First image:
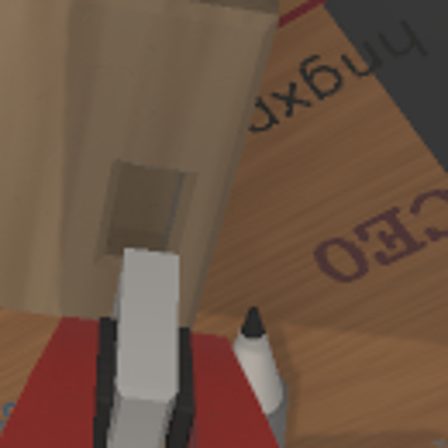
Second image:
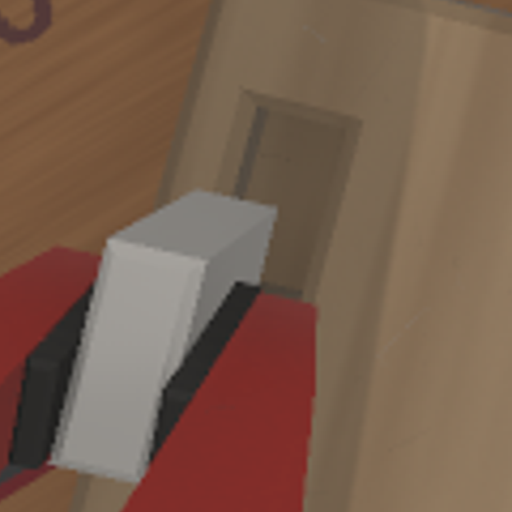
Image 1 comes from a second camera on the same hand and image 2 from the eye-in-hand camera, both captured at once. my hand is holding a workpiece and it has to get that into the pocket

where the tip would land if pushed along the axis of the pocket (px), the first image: (147, 201)
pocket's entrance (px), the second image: (274, 209)
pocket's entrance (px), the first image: (143, 221)
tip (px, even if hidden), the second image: (216, 288)
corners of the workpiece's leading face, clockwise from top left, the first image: (130, 248), (171, 254), (154, 329), (116, 324)
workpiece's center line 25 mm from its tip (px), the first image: (136, 430)
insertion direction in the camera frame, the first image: [0.03, -0.65, 0.76]
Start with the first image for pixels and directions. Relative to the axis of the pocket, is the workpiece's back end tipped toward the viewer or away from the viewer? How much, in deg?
0°
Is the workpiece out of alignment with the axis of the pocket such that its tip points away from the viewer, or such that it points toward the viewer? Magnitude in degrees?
0°
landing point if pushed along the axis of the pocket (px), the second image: (264, 248)
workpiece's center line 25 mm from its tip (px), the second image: (129, 360)
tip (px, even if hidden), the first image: (143, 290)
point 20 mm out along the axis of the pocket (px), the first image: (138, 314)
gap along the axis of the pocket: 19.3 mm
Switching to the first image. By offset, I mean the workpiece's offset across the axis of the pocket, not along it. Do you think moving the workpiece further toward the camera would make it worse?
Yes
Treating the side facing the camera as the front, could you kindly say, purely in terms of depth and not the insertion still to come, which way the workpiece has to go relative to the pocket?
Toward the back
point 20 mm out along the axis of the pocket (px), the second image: (225, 245)
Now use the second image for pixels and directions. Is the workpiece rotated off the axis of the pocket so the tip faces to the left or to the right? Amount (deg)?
0°
